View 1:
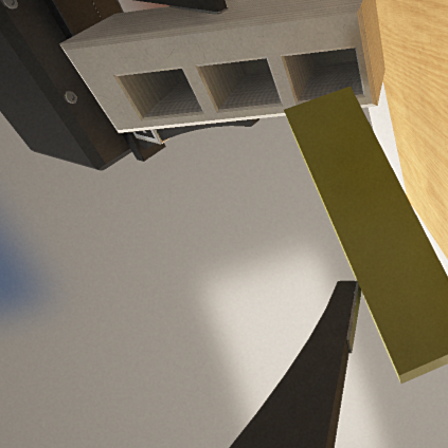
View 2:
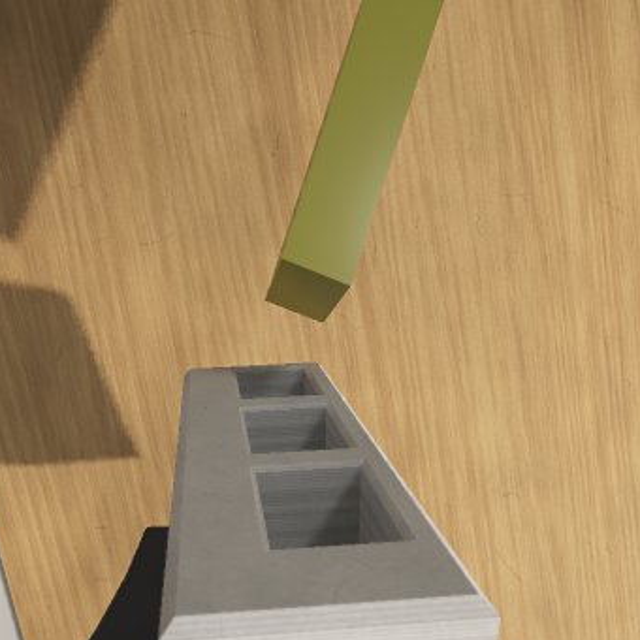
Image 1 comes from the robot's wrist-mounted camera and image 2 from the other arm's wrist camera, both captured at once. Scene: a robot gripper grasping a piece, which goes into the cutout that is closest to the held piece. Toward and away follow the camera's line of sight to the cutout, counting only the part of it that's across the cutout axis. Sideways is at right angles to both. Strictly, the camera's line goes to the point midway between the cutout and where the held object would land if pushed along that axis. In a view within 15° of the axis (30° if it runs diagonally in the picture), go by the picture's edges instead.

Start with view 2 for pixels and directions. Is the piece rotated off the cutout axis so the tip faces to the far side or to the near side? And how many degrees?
27 degrees to the near side
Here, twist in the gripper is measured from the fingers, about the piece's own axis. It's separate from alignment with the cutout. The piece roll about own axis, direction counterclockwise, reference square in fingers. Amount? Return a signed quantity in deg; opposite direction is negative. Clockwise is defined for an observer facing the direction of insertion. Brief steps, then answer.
Across its tip, its midline runs from (272, 281) to (335, 306)
Square in the fingers, that would run from (272, 281) to (336, 305)
So it's rolled about 1° counterclockwise
Final answer: 1
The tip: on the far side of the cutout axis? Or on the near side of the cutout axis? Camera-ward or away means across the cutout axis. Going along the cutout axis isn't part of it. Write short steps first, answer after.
View 2: tip at (304, 293), cutout at (274, 380)
View 1: tip at (321, 113), cutout at (324, 76)
Let g be the gap along the axis, d the offset away from view 2's camera, and s the offset to the right in view 2
s ≈ 6.1 mm
In view 2 it looks 15.6 mm out along the axis: 0.98 g + 0.22 d = 15.6
In view 1 it looks 4.1 mm across the axis (right is positive): 0.82 d + 0.57 s = 4.1
Solving: g = 15.7 mm, d = 0.8 mm
Final answer: far side
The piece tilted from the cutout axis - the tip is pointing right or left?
left
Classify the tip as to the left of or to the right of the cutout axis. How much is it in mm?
6.1 mm right
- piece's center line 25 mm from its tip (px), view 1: (347, 168)
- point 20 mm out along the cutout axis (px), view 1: (314, 99)
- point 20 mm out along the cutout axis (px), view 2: (271, 271)
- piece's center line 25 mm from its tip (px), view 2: (345, 165)
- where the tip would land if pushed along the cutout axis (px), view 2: (305, 378)
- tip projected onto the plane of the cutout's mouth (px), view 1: (329, 95)
